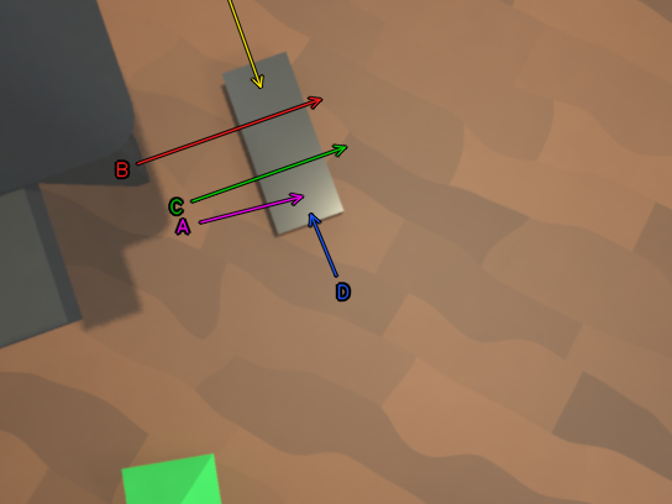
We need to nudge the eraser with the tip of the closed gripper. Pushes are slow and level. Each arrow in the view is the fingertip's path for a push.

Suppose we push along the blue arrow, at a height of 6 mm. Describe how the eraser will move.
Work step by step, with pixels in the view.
The push goes from [336, 275] to [311, 214].
In the view, it goes mostly up.
The center of mass is at [283, 146].
The push's line passes through the center of mass.
Pushing up, through the center of mass, slides it with almost no turn.
Answer: It slides along with almost no turn.
